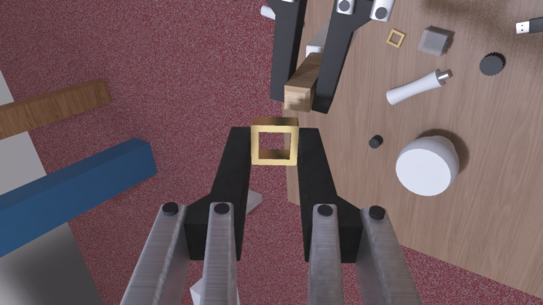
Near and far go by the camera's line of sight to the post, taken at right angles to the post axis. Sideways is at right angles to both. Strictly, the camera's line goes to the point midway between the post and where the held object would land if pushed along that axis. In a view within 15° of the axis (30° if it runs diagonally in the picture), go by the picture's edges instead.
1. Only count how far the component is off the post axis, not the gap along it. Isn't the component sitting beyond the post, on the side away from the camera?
Yes
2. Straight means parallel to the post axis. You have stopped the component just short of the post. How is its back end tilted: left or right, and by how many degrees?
Right, 15.6°
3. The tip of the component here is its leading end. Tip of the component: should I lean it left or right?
Right.
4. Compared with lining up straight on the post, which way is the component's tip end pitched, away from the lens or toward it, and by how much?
Away from the lens, 9.2°
